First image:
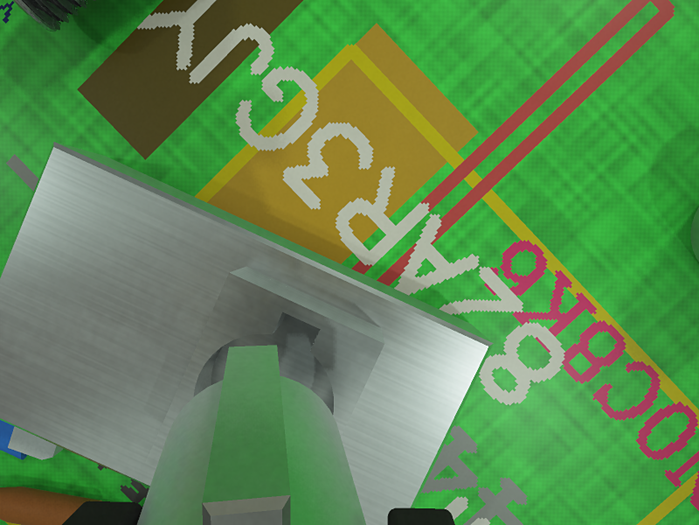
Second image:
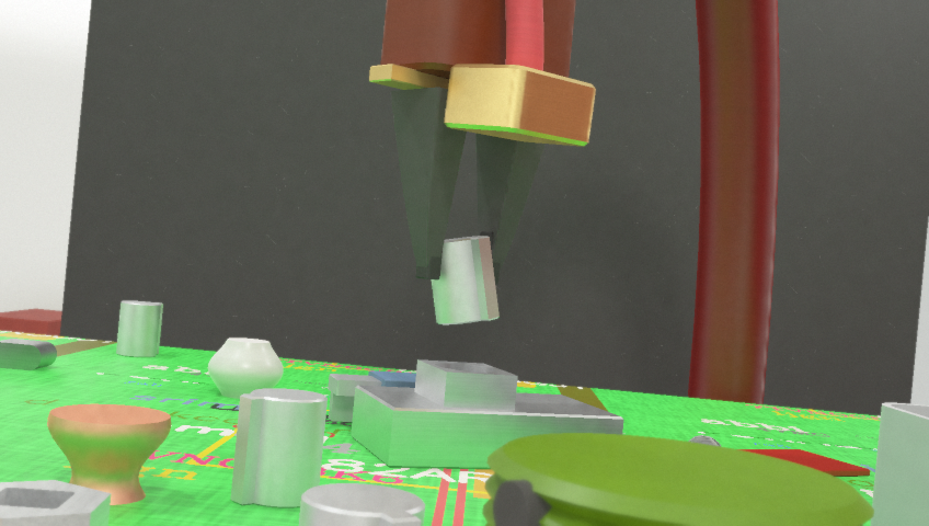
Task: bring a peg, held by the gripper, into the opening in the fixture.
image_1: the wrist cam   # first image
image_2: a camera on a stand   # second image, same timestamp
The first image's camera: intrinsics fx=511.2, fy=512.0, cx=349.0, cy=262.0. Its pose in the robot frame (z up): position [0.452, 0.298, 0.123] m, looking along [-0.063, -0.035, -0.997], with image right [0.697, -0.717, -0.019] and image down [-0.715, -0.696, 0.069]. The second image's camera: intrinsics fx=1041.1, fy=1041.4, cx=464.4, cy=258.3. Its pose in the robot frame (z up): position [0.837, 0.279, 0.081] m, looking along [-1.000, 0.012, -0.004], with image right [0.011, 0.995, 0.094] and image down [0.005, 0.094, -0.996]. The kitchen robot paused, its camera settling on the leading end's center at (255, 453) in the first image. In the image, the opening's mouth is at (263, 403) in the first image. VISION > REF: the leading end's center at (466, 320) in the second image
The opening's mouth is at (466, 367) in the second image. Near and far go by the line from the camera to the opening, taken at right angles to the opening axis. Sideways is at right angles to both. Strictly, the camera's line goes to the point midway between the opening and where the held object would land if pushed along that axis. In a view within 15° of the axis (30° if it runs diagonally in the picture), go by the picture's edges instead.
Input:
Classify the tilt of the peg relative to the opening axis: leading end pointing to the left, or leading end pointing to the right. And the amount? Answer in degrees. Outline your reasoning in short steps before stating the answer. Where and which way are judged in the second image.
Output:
Leading end at (466, 320)
30 mm back along its center line: (456, 245)
If it were straight, that would be at (473, 245)
The difference has a component of 16.2 px to the left
At about 2.5 px/mm, that's 16.2 / 2.5 = 6.5 mm
Its tail end leans asin(6.5 / 30) = 13° that way, so its leading end points to the right
Final answer: Right, 13 degrees
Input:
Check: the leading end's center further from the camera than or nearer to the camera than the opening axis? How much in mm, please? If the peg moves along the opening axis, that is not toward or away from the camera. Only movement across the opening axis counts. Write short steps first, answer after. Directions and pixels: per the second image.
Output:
The second image: leading end at (466, 320), opening at (466, 367)
The first image: leading end at (255, 453), opening at (263, 403)
Let g be the gap along the axis, d the offset away from the second image's camera, and s the offset to the right in the second image
s ≈ -1.8 mm
In the second image it looks 18.9 mm out along the axis: 0.99 g + 0.11 d = 18.9
In the first image it looks 6.2 mm out along the axis: 0.37 g + 0.89 d - 0.27 s = 6.2
Solving: g = 19.3 mm, d = -1.6 mm
Final answer: Nearer, 1.6 mm
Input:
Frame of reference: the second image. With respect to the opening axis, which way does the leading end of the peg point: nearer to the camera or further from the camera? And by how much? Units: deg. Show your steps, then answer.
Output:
If it were straight, the peg would be seen about 86° from end-on
It's seen about 84° from end-on
Its tail end leans 86 - 84 = 2° nearer to the camera, so its leading end points further from the camera
Final answer: Further, 2 degrees
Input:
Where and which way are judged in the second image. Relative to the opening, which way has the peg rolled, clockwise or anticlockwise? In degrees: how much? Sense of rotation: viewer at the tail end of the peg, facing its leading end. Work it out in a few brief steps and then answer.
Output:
Across its leading end, its midline runs from (446, 324) to (485, 315)
Matched to the opening, that would run from (440, 324) to (491, 315)
So it's rolled about 24° anticlockwise
Final answer: Anticlockwise, 24 degrees
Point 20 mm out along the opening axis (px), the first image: (236, 454)
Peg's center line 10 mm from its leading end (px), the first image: (254, 499)
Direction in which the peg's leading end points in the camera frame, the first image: [-0.17, -0.19, 0.97]
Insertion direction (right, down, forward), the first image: [0.02, -0.07, 1.00]
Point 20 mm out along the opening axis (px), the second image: (470, 318)
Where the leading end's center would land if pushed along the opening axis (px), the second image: (461, 367)
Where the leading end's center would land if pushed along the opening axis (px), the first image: (277, 404)
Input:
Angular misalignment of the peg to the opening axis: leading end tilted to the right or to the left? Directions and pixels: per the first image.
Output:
Left
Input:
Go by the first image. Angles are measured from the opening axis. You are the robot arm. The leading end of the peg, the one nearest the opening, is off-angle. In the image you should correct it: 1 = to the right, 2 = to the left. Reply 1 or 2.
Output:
1
